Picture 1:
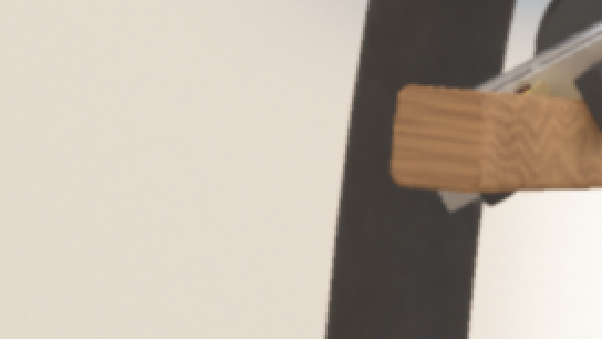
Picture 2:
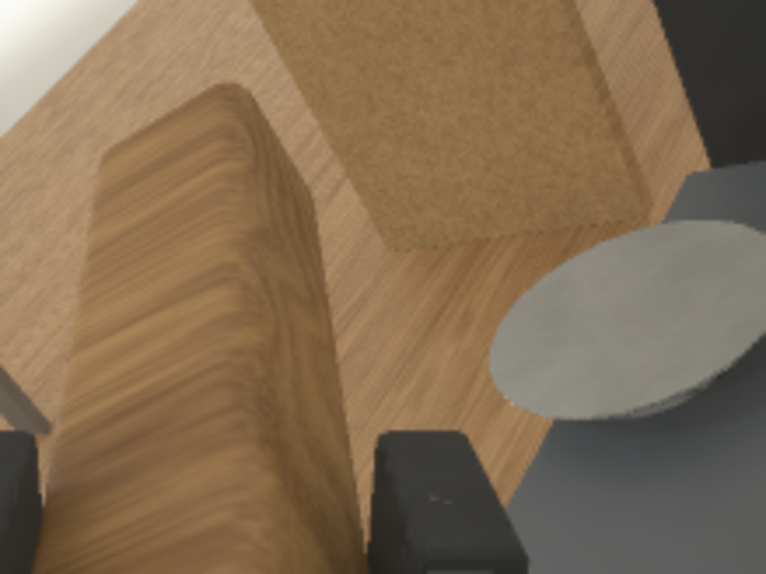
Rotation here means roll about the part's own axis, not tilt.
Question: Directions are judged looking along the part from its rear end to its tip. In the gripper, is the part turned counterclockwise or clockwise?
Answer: Counterclockwise
